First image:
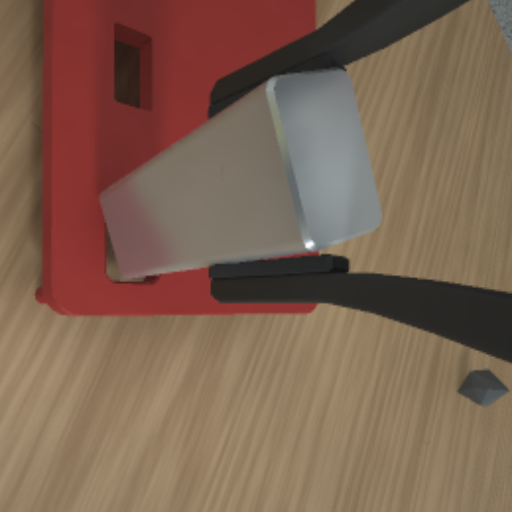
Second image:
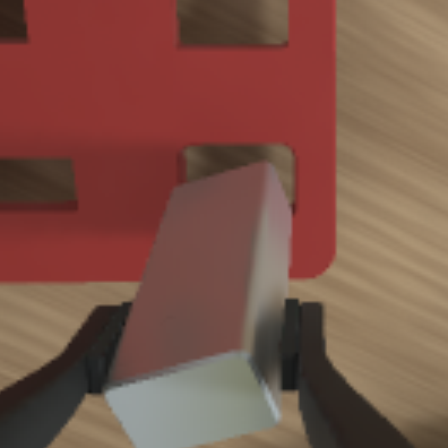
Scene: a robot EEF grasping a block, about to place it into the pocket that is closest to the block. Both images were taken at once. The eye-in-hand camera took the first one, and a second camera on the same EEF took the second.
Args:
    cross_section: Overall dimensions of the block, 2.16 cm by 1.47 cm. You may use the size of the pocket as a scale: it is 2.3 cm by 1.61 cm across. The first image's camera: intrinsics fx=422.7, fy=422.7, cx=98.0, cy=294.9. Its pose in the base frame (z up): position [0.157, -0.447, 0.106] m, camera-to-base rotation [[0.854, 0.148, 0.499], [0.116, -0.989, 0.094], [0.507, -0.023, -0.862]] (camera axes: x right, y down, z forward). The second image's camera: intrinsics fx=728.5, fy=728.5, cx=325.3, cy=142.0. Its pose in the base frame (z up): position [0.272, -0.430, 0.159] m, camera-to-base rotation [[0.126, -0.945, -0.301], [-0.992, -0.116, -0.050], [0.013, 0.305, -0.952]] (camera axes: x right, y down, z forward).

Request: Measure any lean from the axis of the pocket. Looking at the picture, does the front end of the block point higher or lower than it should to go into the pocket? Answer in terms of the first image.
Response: lower
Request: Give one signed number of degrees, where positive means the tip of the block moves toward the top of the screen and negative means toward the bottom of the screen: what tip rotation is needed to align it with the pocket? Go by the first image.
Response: 3
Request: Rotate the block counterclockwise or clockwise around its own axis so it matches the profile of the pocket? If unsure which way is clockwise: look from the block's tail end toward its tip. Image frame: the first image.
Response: clockwise
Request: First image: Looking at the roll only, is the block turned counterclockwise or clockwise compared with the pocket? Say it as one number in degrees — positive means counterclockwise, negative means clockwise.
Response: 17
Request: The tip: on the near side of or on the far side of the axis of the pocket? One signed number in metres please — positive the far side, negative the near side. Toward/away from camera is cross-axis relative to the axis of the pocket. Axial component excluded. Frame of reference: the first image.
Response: -0.002
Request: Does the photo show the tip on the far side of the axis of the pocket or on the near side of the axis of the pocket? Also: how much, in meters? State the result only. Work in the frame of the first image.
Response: 0.002 m to the near side
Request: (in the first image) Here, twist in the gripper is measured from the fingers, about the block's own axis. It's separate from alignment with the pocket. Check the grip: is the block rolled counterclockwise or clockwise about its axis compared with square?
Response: counterclockwise
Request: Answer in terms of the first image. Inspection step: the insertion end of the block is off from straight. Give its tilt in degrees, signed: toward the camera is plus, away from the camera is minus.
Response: -8°
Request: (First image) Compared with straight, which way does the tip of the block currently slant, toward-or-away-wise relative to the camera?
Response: Away from the camera
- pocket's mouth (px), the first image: [134, 236]
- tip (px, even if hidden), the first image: [135, 229]
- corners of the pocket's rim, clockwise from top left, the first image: [107, 187], [159, 195], [159, 282], [107, 280]
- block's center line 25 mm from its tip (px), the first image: [195, 207]
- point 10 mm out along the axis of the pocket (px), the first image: [159, 230]
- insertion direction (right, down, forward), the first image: [-0.51, 0.02, 0.86]
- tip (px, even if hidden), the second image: [232, 202]
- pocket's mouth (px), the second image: [237, 182]
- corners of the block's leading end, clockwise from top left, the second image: [172, 188], [269, 160], [291, 216], [198, 242]
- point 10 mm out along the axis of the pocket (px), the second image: [232, 201]
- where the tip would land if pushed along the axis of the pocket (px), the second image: [234, 194]
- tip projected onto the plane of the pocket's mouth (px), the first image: [125, 232]
